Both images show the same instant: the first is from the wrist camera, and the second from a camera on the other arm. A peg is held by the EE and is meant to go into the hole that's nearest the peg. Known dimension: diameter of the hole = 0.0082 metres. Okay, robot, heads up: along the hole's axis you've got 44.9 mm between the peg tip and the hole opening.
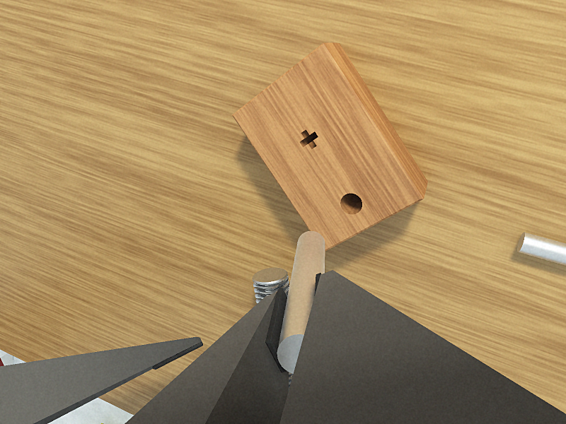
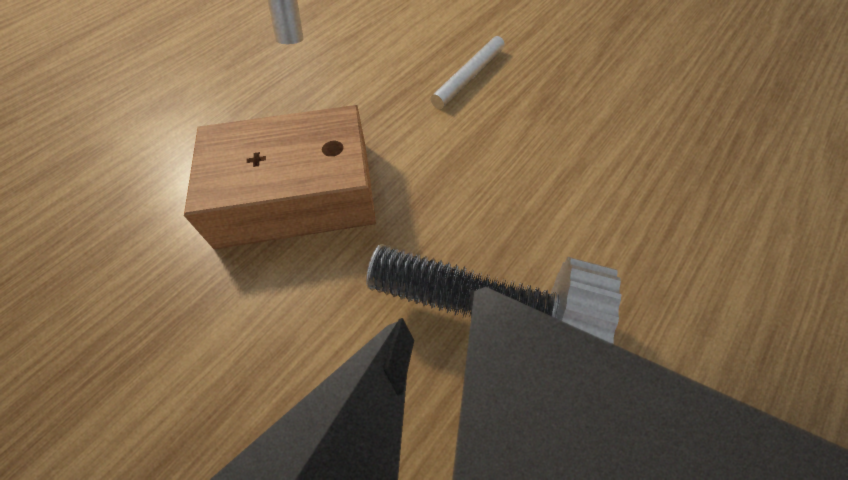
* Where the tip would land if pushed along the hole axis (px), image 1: (346, 197)
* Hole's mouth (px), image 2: (332, 148)
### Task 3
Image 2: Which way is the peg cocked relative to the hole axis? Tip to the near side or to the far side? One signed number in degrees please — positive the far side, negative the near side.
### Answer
-13
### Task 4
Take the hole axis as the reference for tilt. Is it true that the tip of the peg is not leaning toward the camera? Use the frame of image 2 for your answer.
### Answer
No
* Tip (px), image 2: (289, 39)
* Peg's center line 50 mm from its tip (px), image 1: (301, 337)
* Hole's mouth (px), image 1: (351, 203)
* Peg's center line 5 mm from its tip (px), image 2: (286, 20)
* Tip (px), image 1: (311, 244)
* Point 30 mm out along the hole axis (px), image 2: (312, 81)
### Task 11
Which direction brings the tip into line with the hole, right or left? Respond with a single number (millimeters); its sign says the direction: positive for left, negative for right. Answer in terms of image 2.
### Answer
-2.9
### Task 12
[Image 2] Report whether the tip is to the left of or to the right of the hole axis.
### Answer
Left
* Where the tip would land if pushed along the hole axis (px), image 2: (325, 150)
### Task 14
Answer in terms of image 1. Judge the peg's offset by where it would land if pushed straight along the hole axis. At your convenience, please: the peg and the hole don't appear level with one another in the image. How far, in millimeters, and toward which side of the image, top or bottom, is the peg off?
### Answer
Toward the top, 2.1 mm
